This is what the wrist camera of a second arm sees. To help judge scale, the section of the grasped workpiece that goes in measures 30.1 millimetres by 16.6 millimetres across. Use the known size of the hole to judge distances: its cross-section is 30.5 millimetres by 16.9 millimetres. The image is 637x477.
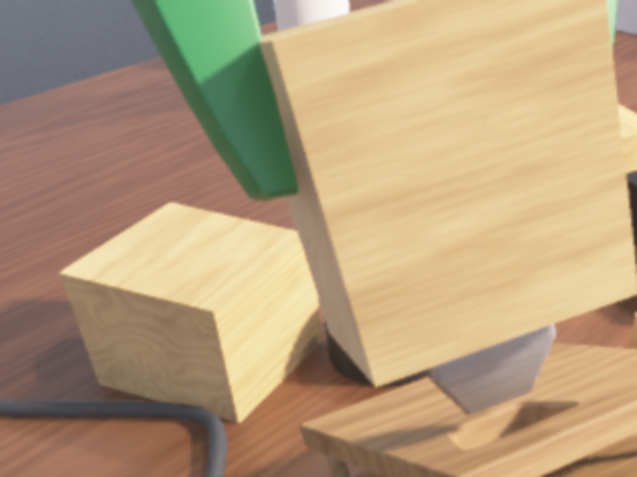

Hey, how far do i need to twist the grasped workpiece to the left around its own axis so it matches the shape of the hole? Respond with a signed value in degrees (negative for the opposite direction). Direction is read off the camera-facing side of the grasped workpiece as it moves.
-14
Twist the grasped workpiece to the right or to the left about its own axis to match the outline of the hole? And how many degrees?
14 deg right
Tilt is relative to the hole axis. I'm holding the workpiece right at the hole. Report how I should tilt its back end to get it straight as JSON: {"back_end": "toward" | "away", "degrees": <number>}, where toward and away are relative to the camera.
{"back_end": "away", "degrees": 9}
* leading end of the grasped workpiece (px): [493, 397]
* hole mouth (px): [506, 420]
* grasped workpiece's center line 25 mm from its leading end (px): [469, 290]
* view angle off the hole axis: 74 deg
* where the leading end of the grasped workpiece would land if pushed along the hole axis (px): [498, 420]
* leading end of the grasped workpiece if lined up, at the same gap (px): [501, 397]
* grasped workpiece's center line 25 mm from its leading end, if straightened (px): [469, 286]
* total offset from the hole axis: 2.6 mm
